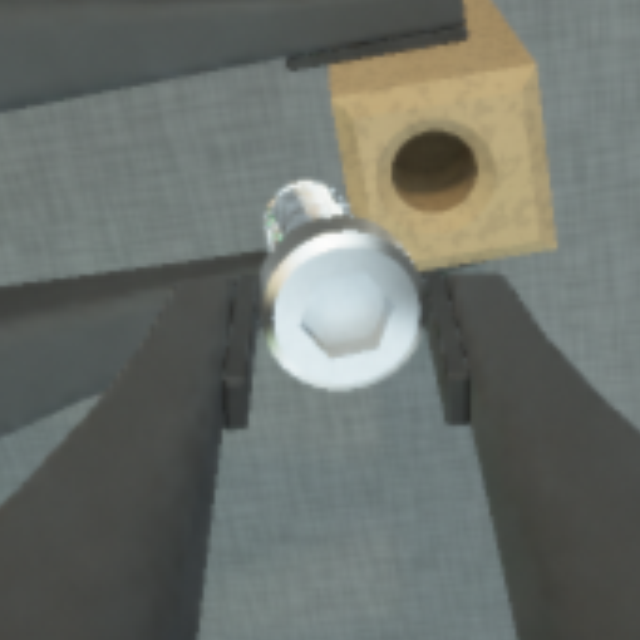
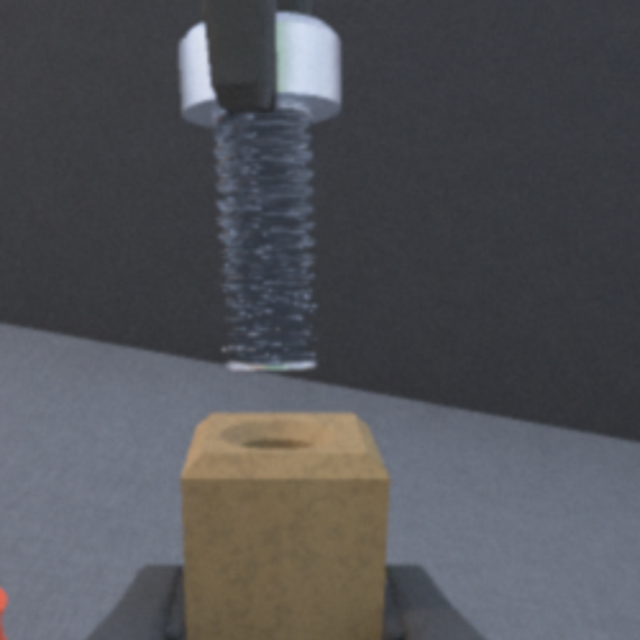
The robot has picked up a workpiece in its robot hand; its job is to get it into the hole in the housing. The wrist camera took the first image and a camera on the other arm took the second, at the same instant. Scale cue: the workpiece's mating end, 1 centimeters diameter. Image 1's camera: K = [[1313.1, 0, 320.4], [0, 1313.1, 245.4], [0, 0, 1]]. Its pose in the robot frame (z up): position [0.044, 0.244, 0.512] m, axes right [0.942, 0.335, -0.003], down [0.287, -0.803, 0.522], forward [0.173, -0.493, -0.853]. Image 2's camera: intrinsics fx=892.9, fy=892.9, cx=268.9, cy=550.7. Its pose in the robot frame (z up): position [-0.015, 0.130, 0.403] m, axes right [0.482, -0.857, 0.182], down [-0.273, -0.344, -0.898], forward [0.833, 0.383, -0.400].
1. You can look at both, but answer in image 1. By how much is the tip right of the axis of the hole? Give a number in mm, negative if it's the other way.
-15.7

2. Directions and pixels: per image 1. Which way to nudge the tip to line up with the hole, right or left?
right

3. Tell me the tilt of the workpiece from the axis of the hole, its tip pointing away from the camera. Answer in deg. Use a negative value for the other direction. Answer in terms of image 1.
2

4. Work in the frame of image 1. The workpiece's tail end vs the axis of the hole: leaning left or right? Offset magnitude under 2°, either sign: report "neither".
right

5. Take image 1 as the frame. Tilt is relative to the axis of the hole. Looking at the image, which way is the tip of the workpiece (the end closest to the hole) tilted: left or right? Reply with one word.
left
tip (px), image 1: (306, 221)
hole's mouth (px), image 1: (435, 177)
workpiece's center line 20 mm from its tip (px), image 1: (330, 276)
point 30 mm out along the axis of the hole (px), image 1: (462, 268)
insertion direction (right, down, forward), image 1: [-0.01, -0.35, 0.93]
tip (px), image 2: (271, 369)
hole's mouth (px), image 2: (277, 434)
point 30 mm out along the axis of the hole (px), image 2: (278, 174)
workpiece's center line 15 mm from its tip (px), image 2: (265, 216)
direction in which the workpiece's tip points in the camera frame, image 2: [0.04, 0.97, 0.25]
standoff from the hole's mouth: 10.9 mm
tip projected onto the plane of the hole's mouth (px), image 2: (271, 469)
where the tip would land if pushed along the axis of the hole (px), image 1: (307, 191)
